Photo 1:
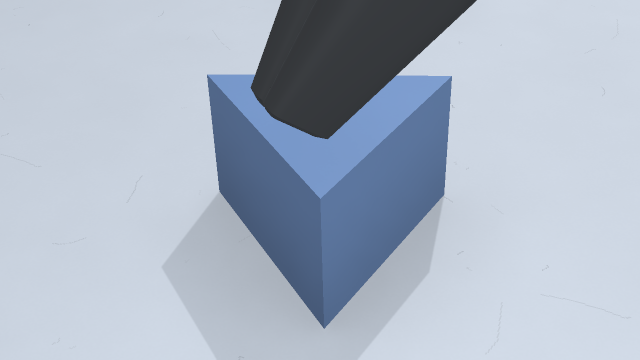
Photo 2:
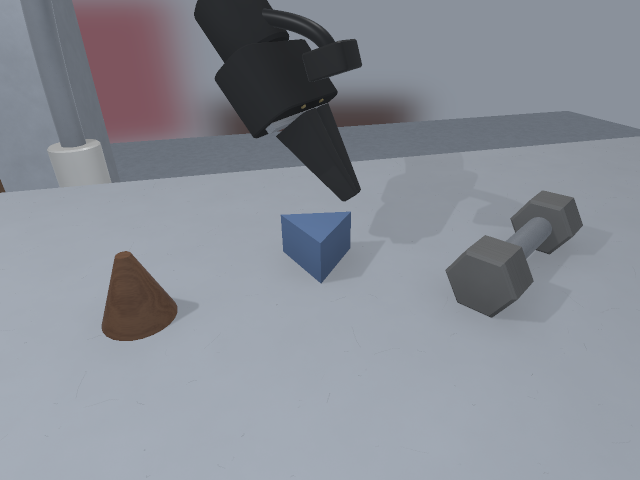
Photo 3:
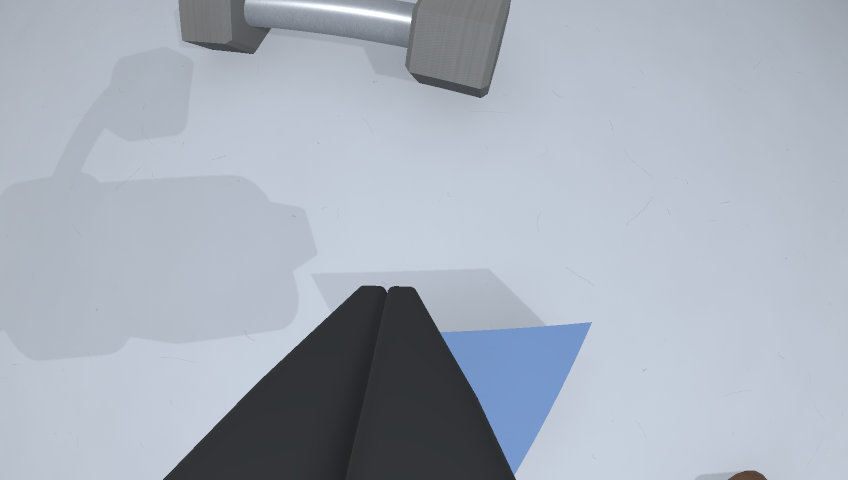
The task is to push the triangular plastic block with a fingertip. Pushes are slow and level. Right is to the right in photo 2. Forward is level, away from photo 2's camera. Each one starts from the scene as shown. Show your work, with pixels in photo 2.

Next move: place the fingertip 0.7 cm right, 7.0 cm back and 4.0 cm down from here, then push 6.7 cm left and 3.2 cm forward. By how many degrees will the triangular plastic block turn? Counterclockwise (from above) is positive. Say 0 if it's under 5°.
Center of mass: [317, 241]
Path: [365, 268] to [291, 251]
Looking along the push, its line passes 3.2 cm left of the center of mass.
Pushing on the left turns it clockwise.
Answer: -72

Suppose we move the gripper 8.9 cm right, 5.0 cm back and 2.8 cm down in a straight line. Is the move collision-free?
Path of the gripper's tip: [352, 196] to [452, 244]
Height above the table: 6.4 cm to 3.7 cm
Nothing is in the way.
Answer: Yes

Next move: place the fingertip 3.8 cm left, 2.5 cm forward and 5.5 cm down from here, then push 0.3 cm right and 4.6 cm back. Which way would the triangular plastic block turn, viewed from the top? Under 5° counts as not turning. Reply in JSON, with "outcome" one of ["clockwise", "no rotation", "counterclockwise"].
Center of mass: [317, 241]
Path: [315, 234] to [318, 255]
The line of the push goes through the center of mass.
That leaves almost no lever to turn it.
Answer: {"outcome": "no rotation"}

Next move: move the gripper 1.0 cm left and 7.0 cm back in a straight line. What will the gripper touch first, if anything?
Path of the gripper's tip: [352, 196] to [347, 228]
Height above the table: 6.4 cm to 6.4 cm
Nothing is in the way.
Answer: Nothing

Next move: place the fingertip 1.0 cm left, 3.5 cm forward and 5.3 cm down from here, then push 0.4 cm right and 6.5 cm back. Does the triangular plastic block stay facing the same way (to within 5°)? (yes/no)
Center of mass: [317, 241]
Path: [340, 228] to [347, 257]
Looking along the push, its line passes 2.8 cm left of the center of mass.
Pushing on the left turns it clockwise.
Answer: no
